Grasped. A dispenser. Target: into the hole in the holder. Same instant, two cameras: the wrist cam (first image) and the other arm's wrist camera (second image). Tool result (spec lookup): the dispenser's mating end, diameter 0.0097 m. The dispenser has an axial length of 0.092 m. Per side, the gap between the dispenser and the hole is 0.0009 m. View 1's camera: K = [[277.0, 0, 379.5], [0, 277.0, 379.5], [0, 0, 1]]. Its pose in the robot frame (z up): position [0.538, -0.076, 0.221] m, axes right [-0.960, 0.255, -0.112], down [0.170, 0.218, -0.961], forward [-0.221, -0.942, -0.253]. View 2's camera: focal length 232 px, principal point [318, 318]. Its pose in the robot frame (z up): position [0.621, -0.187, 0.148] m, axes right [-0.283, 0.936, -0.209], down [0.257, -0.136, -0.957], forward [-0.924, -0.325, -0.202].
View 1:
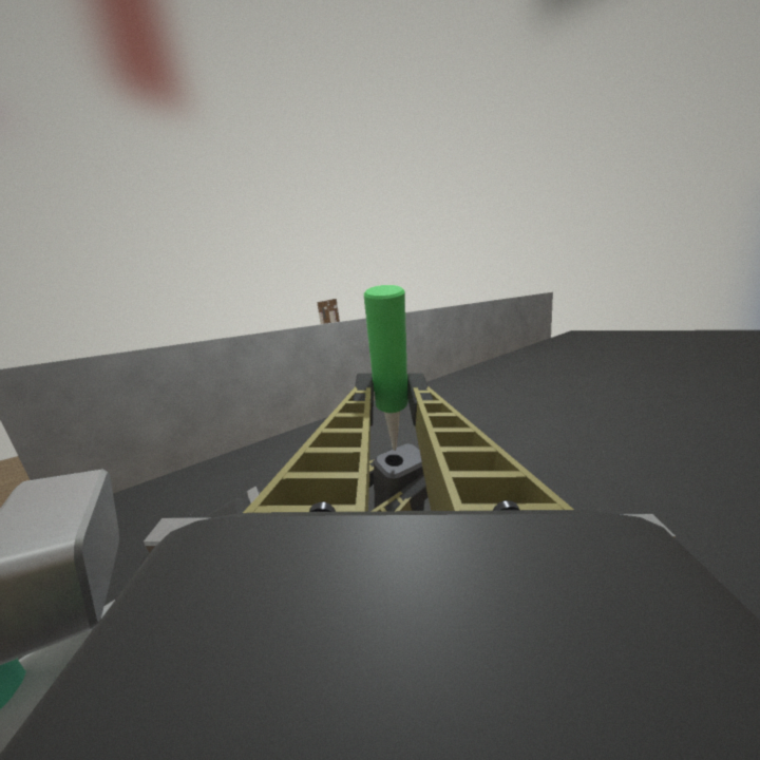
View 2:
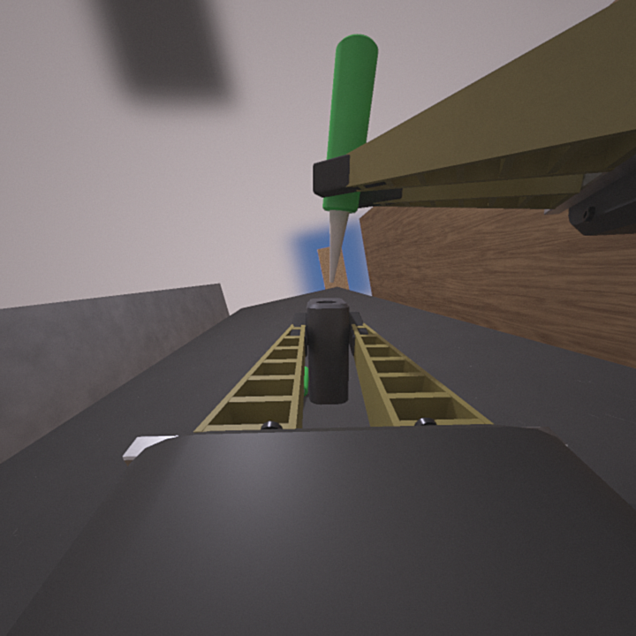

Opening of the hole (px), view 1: [394, 460]
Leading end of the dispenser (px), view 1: [394, 449]
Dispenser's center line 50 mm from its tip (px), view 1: [389, 378]
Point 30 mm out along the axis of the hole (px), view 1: [395, 418]
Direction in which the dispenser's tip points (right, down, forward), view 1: [0.08, 0.83, 0.55]
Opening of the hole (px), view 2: [326, 302]
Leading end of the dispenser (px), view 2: [331, 282]
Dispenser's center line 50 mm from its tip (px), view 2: [343, 173]
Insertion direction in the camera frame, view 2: [0.02, 0.98, 0.19]
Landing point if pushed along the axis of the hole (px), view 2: [332, 302]
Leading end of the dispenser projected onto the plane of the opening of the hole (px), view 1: [394, 464]
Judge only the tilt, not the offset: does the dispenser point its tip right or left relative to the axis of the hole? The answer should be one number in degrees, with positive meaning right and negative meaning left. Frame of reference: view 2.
-6
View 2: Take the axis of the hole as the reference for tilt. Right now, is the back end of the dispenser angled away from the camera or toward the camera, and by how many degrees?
Toward the camera, 9 degrees
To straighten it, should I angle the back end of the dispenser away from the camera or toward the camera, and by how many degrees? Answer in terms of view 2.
Away from the camera, 9 degrees
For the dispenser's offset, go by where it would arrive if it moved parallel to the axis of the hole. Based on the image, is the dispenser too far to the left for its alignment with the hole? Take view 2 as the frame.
No
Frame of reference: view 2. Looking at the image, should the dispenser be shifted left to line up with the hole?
Yes
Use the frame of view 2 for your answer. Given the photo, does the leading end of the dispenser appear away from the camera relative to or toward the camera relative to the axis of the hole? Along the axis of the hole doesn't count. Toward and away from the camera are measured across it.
Toward
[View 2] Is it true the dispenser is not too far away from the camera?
Yes
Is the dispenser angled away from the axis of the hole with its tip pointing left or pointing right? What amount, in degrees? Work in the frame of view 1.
Right, 4°
